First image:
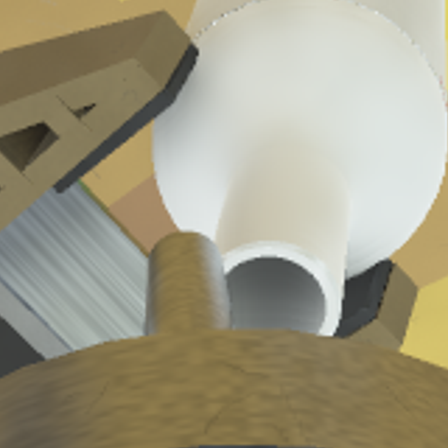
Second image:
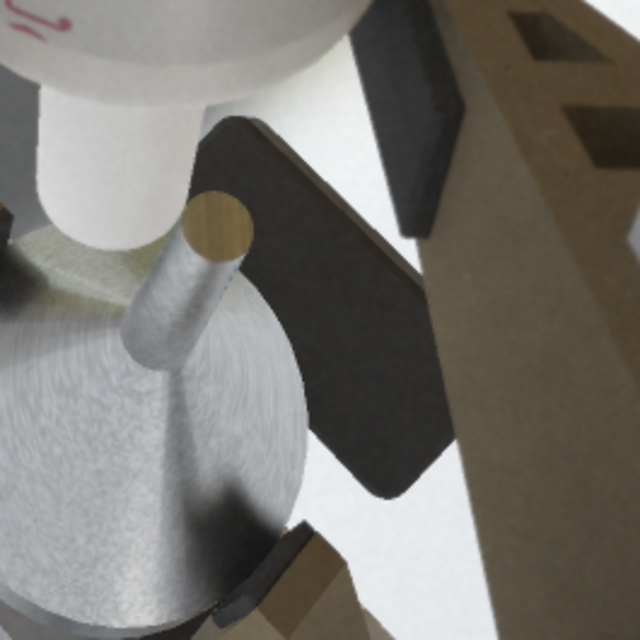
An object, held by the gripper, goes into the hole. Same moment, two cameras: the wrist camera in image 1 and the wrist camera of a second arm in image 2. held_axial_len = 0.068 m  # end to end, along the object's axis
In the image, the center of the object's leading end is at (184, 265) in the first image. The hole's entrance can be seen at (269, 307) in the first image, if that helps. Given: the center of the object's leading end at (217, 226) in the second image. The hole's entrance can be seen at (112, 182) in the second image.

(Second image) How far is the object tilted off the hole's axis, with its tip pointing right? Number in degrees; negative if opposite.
6
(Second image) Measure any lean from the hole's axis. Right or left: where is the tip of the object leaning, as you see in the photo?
right
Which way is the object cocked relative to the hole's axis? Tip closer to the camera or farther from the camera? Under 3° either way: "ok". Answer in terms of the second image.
closer
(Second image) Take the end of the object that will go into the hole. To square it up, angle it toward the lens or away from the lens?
Away from the lens
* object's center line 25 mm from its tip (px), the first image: (195, 414)
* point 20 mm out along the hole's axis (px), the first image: (248, 427)
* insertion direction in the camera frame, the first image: [0.18, -0.57, 0.80]
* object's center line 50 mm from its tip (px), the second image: (127, 385)
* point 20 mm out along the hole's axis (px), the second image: (98, 294)
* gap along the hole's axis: 5.8 mm
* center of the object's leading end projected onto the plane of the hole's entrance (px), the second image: (225, 191)
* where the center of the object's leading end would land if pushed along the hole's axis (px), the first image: (193, 236)
